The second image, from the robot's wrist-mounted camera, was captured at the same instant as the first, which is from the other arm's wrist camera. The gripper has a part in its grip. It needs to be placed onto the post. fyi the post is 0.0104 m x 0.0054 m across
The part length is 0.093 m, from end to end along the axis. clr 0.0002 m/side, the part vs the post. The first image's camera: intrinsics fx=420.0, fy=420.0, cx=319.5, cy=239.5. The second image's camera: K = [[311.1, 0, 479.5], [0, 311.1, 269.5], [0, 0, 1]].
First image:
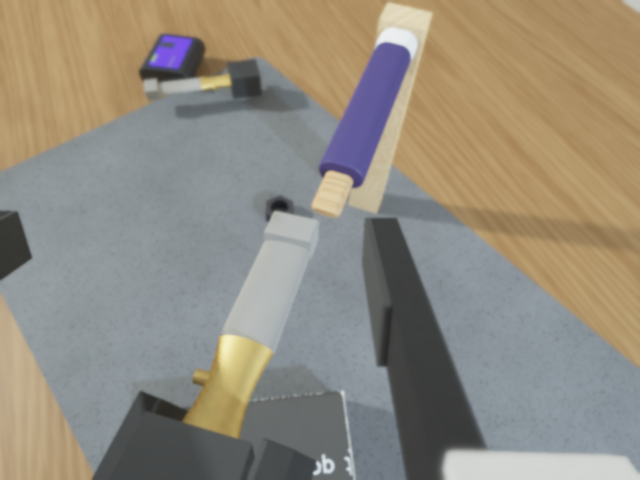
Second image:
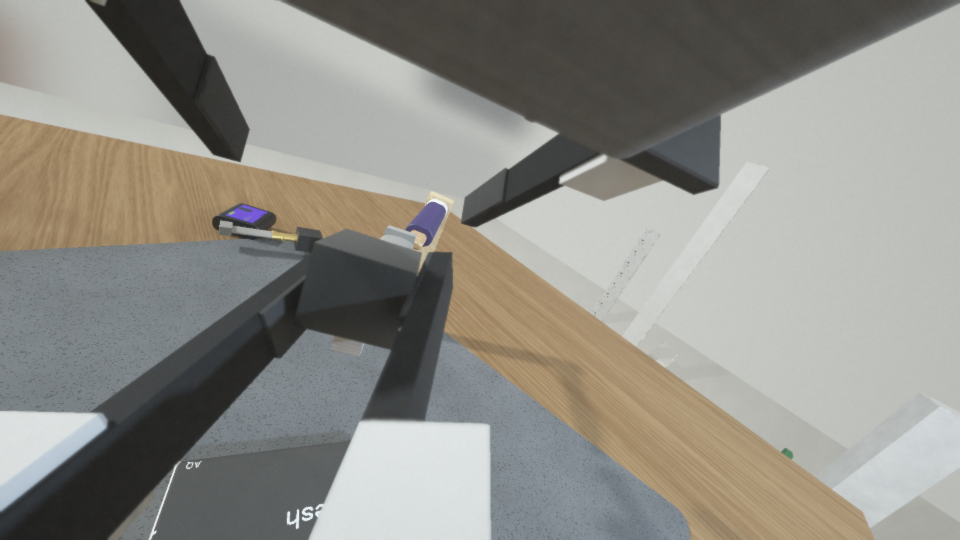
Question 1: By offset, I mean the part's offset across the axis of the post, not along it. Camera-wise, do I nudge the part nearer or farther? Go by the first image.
farther
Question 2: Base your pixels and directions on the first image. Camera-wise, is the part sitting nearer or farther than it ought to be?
nearer
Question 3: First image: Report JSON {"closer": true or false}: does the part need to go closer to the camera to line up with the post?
{"closer": false}
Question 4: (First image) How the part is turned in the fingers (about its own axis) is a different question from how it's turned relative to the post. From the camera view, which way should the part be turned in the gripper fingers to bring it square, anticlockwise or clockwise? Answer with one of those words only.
anticlockwise
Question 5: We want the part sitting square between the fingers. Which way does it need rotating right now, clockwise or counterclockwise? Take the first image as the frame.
It needs rotating counterclockwise, by 19°.
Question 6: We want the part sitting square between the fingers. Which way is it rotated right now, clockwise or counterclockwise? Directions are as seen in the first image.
Right now it's rotated clockwise, by 19°.
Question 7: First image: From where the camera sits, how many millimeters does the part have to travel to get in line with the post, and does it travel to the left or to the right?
6.7 mm, to the right
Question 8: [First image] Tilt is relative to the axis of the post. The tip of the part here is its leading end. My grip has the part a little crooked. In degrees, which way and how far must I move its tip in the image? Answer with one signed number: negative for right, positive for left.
-2°
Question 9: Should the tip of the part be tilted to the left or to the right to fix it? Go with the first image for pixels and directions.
The tip should be tilted to the right.
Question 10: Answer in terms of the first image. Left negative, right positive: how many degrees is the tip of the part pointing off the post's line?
-2°
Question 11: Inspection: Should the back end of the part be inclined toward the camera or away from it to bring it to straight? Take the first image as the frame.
The back end should be inclined 11° away from the camera.
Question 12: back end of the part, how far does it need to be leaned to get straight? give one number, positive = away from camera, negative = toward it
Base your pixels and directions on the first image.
+11°
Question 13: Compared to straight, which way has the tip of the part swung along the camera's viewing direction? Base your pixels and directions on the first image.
Away from the camera
